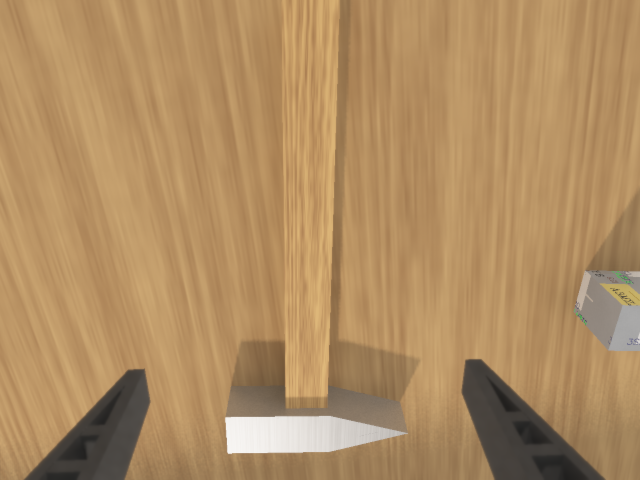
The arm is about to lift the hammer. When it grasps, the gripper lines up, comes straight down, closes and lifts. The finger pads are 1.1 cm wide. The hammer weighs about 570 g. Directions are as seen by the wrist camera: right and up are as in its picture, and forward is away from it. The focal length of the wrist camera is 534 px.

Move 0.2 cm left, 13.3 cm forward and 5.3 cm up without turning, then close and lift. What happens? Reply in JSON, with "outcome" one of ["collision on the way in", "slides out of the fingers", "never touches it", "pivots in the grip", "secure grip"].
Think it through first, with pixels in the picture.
Open fingertips: [226, 211] and [390, 208]
Their height above the table: 1.3 cm
Way in: clear.
The fingers overlap it by 0.8 cm from their tips.
Width at the pads: 2.4 cm
Once gripped, the pads press on it head-on.
Weight: about 570 g
Center of mass: [300, 397], 12.1 cm horizontally from the middle of where it's gripped
That's more twist than the pads can resist.
Answer: {"outcome": "pivots in the grip"}

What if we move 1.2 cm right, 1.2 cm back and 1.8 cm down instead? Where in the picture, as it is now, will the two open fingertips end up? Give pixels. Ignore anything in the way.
[181, 474] and [524, 462]

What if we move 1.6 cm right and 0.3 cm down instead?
[210, 396] and [524, 386]

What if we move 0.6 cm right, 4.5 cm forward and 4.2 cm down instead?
[205, 471] and [444, 463]

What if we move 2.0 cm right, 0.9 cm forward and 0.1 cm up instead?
[229, 373] and [524, 364]
